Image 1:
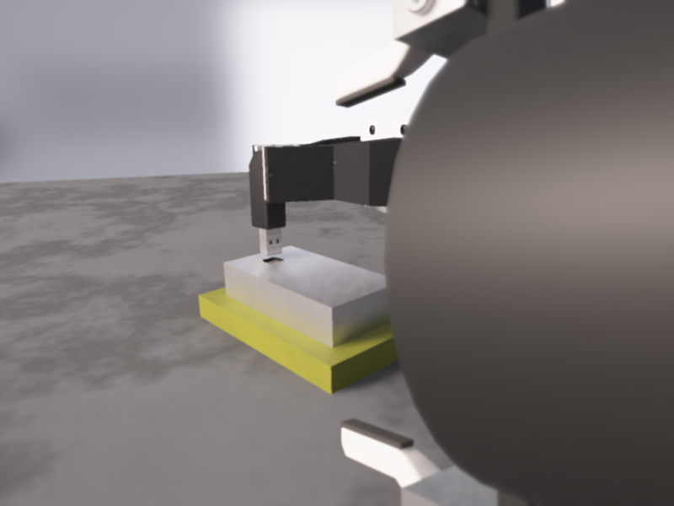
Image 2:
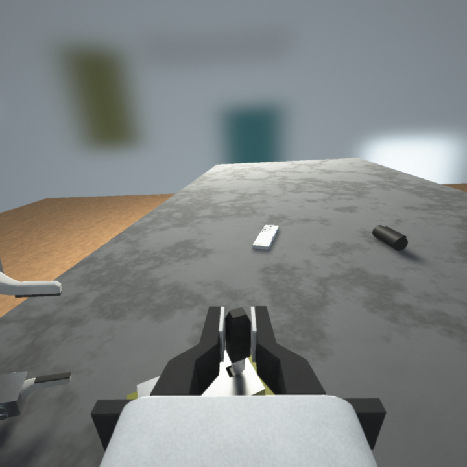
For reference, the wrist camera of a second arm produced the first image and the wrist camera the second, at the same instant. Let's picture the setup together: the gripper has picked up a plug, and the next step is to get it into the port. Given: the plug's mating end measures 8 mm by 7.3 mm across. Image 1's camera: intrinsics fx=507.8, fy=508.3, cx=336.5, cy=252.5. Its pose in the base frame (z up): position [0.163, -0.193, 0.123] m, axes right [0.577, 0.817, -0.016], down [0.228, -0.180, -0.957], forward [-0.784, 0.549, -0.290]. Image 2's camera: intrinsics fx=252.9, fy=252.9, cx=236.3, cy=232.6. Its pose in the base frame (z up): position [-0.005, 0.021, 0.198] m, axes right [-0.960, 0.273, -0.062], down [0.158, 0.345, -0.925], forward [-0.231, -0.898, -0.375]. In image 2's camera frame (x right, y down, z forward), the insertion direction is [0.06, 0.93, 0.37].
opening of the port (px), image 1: (272, 260)
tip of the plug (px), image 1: (270, 253)
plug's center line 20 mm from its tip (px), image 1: (268, 208)
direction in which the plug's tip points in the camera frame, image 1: [0.01, 0.97, 0.24]
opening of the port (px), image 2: (232, 370)
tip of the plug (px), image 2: (238, 367)
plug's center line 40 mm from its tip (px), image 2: (237, 318)
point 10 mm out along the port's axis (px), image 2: (231, 358)
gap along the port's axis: 2 mm
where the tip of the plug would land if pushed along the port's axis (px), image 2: (238, 370)
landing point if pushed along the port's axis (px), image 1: (270, 257)

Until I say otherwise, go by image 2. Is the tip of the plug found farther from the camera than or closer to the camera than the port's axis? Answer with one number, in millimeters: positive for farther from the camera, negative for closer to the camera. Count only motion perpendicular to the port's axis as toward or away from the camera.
0

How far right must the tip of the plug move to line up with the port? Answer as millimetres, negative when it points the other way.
-4

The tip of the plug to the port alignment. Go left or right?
left

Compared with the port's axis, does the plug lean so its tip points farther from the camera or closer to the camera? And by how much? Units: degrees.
farther, 1°

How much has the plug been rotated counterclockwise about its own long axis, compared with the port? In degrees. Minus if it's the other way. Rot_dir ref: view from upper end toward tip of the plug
-2

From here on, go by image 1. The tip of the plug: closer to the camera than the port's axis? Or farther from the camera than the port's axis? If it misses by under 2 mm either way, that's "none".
farther

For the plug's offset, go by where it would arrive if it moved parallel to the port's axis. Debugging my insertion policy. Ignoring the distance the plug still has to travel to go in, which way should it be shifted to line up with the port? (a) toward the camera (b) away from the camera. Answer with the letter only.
a
